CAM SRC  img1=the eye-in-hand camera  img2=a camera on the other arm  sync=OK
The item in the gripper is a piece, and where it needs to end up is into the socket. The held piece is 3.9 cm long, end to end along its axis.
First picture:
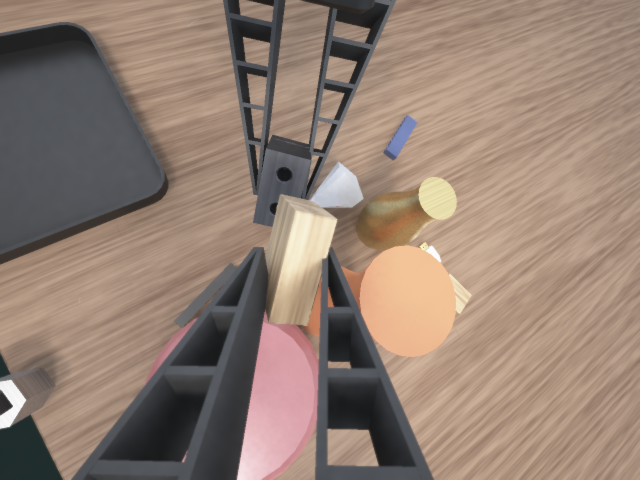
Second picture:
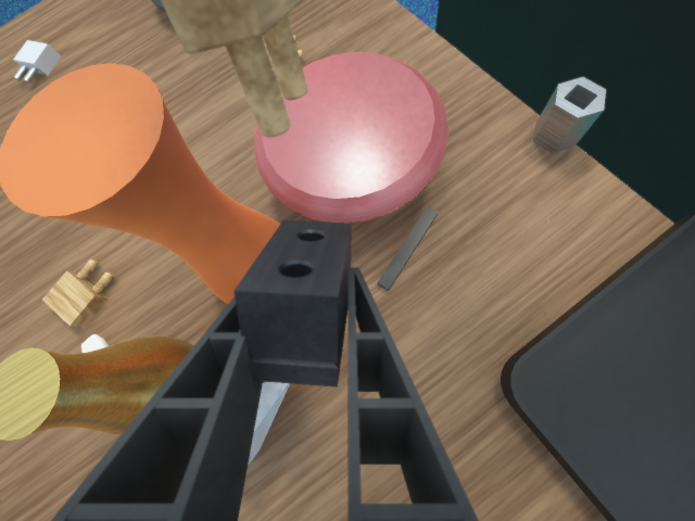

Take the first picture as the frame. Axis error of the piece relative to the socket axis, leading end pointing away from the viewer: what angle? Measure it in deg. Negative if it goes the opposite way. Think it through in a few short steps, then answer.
Leading end at [278, 230]
30 mm back along its center line: [295, 260]
If it were straight, that would be at [268, 283]
The difference has a component of 23.5 px toward the viewer
At about 2.69 px/mm, that's 23.5 / 2.69 = 8.7 mm
Its tail end leans asin(8.7 / 30) = 17° that way, so its leading end points away from the viewer
=> 17
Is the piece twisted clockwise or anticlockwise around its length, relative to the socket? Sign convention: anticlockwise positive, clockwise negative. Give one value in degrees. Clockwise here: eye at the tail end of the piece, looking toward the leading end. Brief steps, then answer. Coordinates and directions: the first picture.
Across its leading end, its midline runs from [271, 229] to [285, 232]
Matched to the socket, that would run from [271, 229] to [285, 231]
So it's rolled about 2° clockwise
=> -2
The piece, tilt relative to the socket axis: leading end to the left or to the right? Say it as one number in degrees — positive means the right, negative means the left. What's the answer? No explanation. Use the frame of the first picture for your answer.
-12
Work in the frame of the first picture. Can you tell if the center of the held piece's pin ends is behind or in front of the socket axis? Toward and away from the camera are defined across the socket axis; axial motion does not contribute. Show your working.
The first picture: leading end at [278, 230], socket at [280, 193]
The second picture: leading end at [287, 112], socket at [304, 250]
Let g be the gap along the axis, d the offset away from the first picture's camera, and s the offset to the right in the first picture
s ≈ 2.5 mm
In the first picture it looks 13.8 mm out along the axis: 0.42 g + 0.91 d - 0.02 s = 13.8
In the second picture it looks 26.9 mm out along the axis: 0.9 g + 0.42 d + 0.09 s = 26.9
Solving: g = 28.7 mm, d = 2.0 mm
=> behind
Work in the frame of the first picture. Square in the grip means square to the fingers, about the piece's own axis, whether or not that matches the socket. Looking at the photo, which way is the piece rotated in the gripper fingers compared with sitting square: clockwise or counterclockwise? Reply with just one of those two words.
clockwise
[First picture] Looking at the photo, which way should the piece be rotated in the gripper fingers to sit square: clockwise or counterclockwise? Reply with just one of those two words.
counterclockwise
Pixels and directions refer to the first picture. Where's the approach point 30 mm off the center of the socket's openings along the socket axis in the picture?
[272, 227]
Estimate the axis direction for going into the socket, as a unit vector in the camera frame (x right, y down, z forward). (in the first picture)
[-0.01, -0.54, 0.84]
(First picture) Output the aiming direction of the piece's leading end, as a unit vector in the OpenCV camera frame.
[-0.28, -0.31, 0.91]
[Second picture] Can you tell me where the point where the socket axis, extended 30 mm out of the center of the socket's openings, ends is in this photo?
[298, 105]
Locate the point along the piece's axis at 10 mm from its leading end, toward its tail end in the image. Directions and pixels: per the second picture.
[268, 54]
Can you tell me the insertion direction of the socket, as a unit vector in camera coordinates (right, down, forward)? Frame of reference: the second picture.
[-0.02, 0.89, 0.46]
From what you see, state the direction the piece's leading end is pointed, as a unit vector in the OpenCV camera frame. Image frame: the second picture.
[0.21, 0.71, 0.68]
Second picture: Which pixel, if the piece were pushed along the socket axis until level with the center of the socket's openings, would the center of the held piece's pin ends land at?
[295, 246]
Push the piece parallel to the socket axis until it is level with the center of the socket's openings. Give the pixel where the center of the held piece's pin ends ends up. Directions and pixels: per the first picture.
[284, 198]
